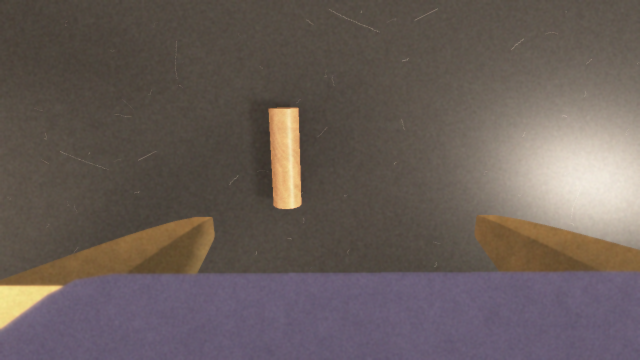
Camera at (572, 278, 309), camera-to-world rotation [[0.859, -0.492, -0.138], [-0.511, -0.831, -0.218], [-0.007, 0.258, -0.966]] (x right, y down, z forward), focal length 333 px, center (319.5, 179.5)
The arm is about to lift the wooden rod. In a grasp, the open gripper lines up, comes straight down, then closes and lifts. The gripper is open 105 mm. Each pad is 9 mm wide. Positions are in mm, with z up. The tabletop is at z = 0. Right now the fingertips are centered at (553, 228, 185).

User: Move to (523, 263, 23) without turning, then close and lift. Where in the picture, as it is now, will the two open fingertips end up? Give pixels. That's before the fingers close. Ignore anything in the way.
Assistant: (221, 137) and (343, 135)

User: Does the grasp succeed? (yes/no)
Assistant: no
